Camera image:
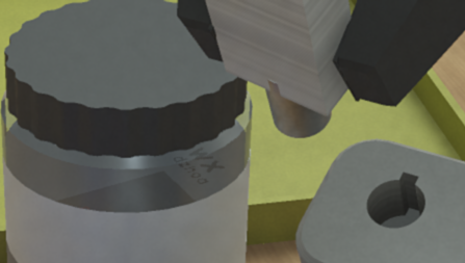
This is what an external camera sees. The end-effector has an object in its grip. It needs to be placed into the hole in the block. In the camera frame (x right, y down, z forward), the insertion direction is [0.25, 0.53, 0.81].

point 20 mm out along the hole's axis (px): [383, 132]
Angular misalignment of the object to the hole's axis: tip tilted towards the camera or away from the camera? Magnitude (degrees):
0°
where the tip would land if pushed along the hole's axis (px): [324, 208]
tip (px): [302, 115]
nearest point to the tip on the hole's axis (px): [379, 109]
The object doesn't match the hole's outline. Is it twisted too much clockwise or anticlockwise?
clockwise
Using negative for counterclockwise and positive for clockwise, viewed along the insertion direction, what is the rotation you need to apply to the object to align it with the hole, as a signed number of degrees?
-9°
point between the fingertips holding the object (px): [284, 65]
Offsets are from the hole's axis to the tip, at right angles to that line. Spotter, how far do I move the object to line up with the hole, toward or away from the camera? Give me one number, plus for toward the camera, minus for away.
+2.0 mm
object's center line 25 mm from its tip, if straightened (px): [277, 10]
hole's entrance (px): [395, 203]
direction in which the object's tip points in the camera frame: [0.24, 0.53, 0.81]
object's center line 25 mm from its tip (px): [278, 11]
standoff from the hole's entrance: 26.0 mm
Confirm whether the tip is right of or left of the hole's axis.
left
